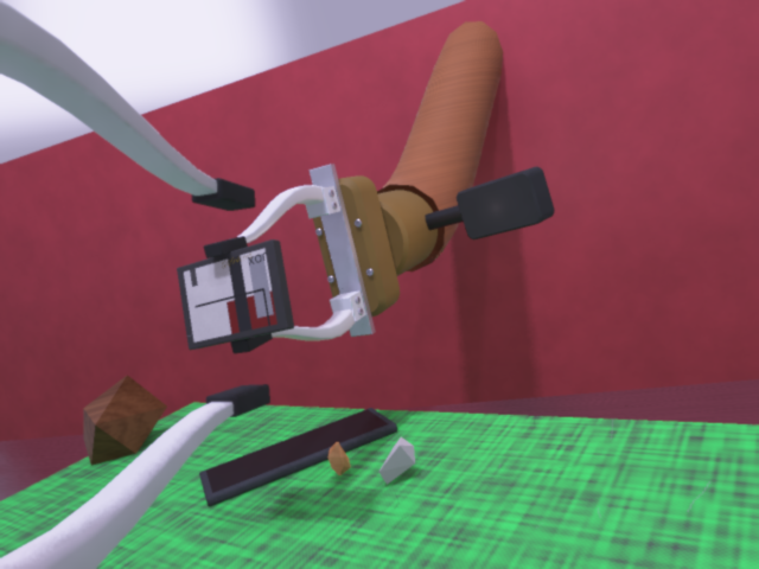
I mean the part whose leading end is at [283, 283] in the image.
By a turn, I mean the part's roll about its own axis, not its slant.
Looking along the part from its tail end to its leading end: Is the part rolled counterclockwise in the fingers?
Yes
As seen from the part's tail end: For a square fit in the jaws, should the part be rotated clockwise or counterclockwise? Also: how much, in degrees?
13.9° clockwise
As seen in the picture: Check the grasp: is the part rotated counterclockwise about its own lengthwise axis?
No
